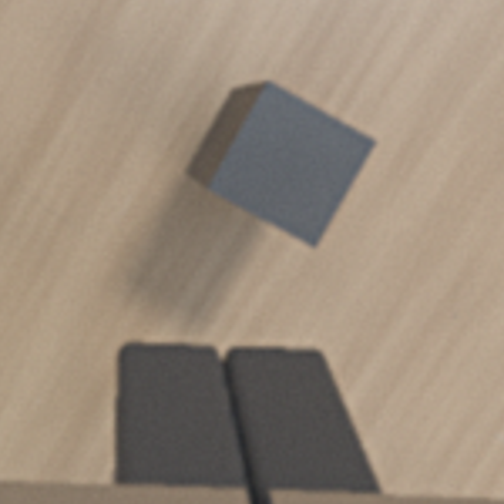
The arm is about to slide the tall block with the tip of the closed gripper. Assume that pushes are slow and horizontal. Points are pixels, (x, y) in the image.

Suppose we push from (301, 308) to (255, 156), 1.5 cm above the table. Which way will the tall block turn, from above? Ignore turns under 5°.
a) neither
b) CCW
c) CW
a
